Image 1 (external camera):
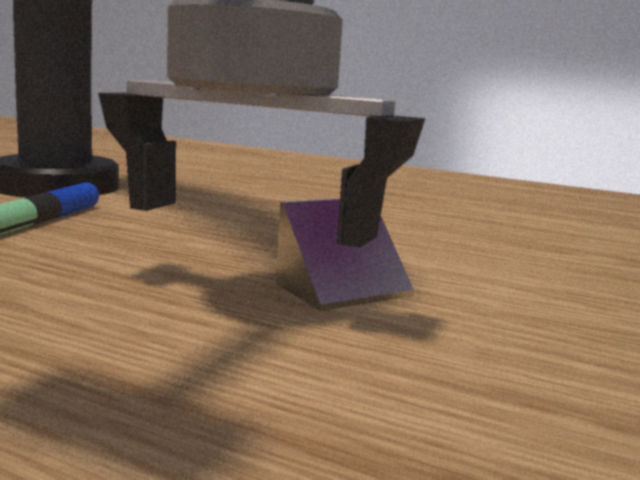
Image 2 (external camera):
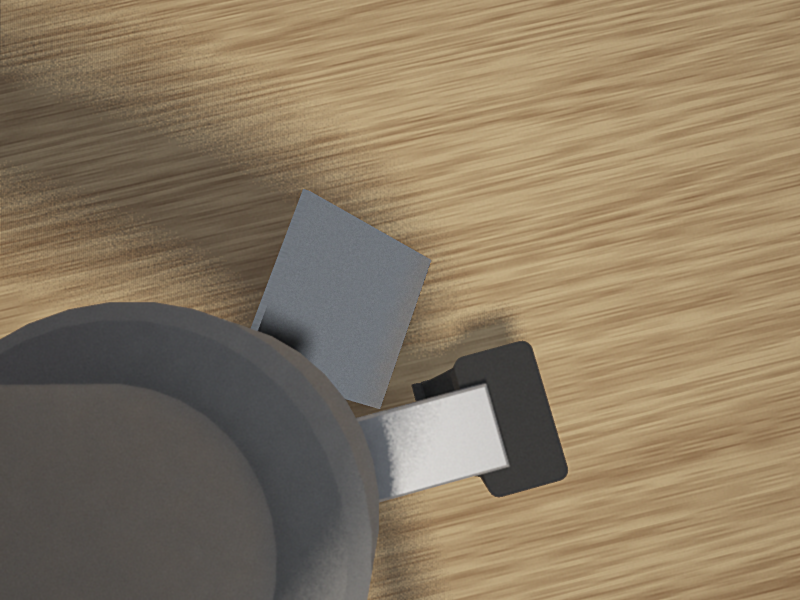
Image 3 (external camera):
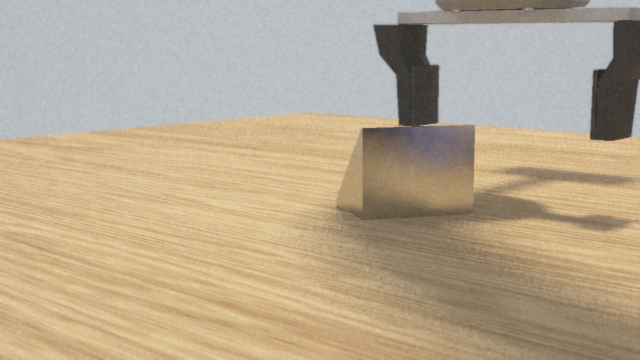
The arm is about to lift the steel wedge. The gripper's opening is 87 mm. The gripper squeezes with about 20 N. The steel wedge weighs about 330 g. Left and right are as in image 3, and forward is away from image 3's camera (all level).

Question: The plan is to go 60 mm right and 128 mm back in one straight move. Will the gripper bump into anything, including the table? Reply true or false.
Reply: true
